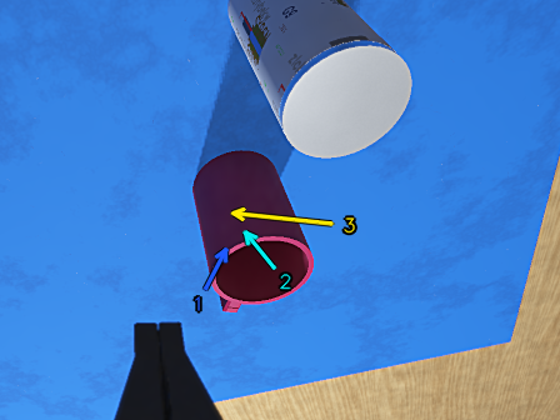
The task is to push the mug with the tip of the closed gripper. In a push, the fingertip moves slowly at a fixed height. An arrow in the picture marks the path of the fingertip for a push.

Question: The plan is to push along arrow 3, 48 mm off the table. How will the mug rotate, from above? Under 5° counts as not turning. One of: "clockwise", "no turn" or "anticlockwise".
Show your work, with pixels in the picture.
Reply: The push goes from [331, 223] to [233, 213].
In the picture, it goes mostly left.
The center of mass is at [242, 226]. Projected to the push's height, it's at [243, 230].
The push's line passes above the center of mass.
Pushing left, above the center of mass, turns it counterclockwise.
Answer: anticlockwise
